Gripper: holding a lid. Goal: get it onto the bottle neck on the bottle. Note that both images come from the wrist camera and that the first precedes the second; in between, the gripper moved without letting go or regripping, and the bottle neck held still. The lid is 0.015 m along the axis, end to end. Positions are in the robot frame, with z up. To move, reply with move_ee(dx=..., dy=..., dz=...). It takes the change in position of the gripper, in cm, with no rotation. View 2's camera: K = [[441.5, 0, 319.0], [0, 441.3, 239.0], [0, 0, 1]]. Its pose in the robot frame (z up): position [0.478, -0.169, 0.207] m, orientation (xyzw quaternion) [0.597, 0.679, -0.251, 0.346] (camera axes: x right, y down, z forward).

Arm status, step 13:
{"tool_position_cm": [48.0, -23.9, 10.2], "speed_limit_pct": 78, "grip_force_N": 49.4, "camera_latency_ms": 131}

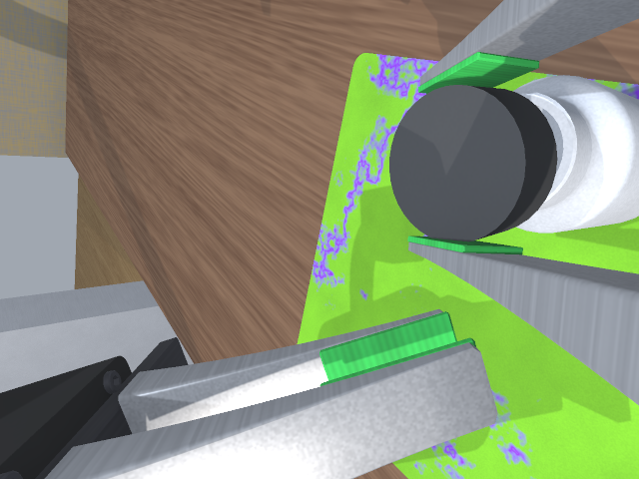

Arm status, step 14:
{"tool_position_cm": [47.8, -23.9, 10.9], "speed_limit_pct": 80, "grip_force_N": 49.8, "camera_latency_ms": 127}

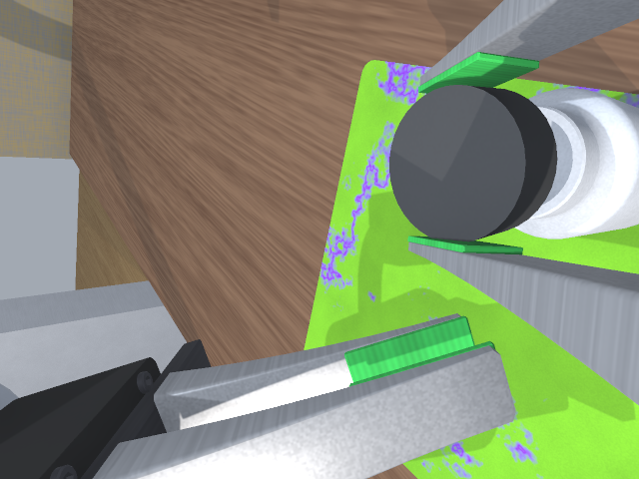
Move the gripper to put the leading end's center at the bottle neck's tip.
move_ee(dx=-0.1, dy=0.1, dz=-1.8)

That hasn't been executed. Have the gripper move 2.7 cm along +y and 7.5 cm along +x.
move_ee(dx=7.5, dy=2.7, dz=0.0)
